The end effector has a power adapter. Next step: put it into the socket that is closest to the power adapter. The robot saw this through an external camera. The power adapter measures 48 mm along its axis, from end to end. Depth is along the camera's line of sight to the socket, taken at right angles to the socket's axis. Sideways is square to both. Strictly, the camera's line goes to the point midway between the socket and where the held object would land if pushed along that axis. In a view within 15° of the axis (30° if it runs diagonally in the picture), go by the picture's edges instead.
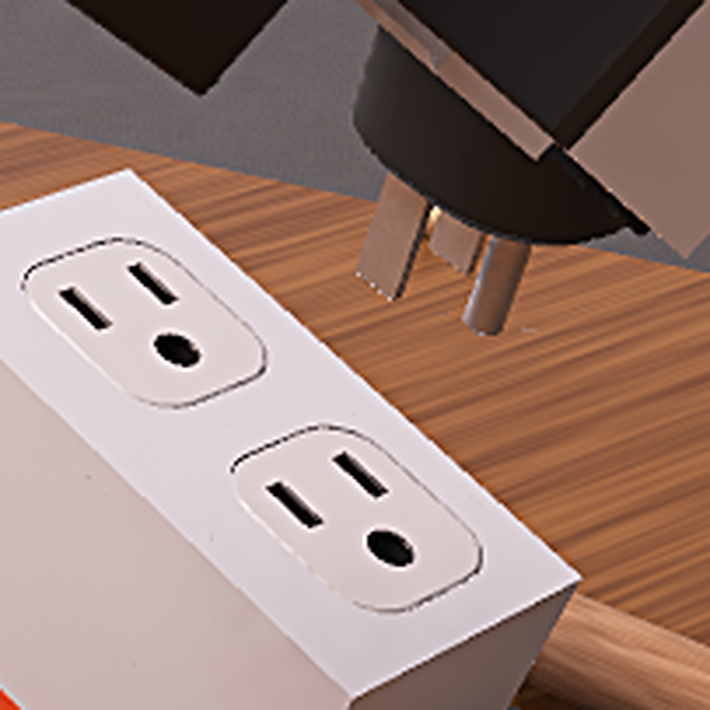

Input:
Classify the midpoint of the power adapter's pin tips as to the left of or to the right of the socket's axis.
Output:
left
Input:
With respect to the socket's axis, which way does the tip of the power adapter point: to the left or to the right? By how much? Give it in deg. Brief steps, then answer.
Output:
Tip at (445, 298)
20 mm back along its center line: (496, 154)
If it were straight, that would be at (513, 164)
The difference has a component of 19.4 px to the left
At about 9.0 px/mm, that's 19.4 / 9.0 = 2.2 mm
Its back end leans asin(2.2 / 20) = 6° that way, so its tip points to the right
Answer: 6 degrees right
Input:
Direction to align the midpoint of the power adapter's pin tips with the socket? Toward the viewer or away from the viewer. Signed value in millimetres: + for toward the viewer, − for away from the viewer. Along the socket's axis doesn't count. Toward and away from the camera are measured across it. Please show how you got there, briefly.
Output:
Tip at (445, 298), socket at (357, 516)
Gap along the axis ≈ 36.8 mm
Pushed straight in, it lands at (330, 525)
Its miss has a component of 19.9 px toward the viewer
Scale that way ≈ 4.99 px/mm
Offset = 19.9 / 4.99 = 4.0 mm
Answer: -4.0
